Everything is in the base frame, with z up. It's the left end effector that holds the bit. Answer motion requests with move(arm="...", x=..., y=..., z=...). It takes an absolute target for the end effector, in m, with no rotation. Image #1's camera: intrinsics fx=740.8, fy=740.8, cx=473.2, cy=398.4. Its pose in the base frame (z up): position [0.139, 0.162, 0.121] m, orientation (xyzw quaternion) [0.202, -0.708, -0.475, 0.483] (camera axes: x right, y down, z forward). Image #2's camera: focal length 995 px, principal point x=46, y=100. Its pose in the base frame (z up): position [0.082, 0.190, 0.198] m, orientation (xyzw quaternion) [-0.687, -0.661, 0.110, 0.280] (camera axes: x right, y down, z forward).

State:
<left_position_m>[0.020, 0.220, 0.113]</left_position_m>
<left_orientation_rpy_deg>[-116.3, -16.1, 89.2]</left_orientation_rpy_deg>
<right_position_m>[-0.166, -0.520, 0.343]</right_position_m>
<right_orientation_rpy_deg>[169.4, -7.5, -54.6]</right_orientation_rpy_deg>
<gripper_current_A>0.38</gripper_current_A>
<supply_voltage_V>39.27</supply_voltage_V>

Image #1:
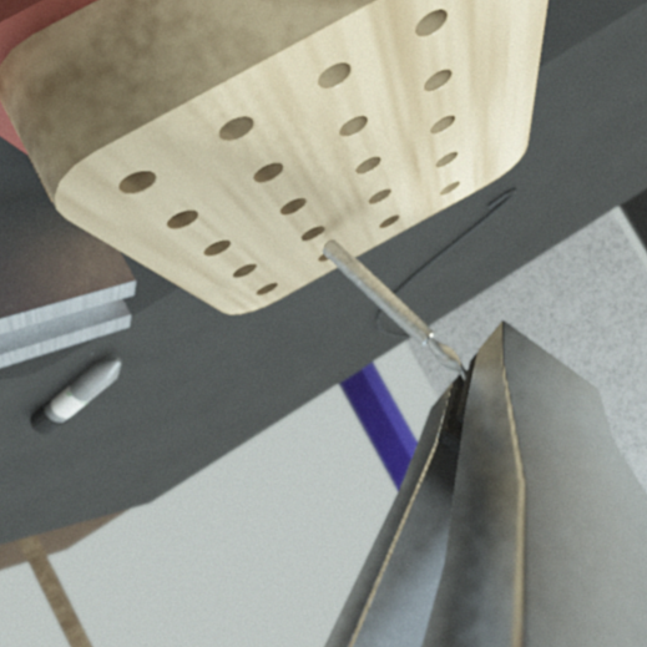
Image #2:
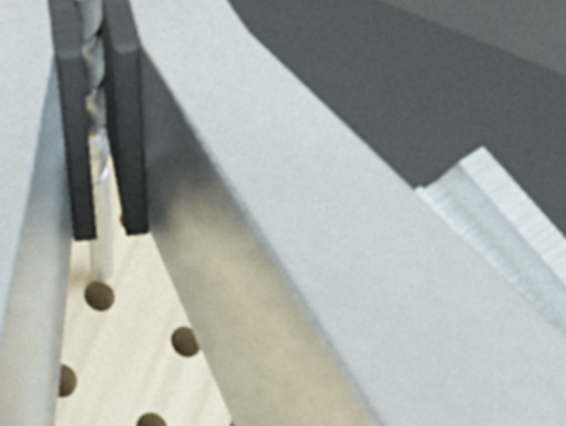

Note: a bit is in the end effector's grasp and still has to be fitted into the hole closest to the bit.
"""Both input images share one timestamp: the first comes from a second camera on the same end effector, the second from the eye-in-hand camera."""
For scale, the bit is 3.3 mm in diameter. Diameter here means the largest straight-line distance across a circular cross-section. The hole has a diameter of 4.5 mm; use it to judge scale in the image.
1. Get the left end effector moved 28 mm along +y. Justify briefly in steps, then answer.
Now at [0.020, 0.220, 0.113]
Move by [0.000, 0.028, 0.000]
x: 0.020 + 0.000 = 0.020
y: 0.220 + 0.028 = 0.248
z: 0.113 + 0.000 = 0.113
=> move(arm="left", x=0.020, y=0.248, z=0.113)

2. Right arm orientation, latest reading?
[169.4, -7.5, -54.6]
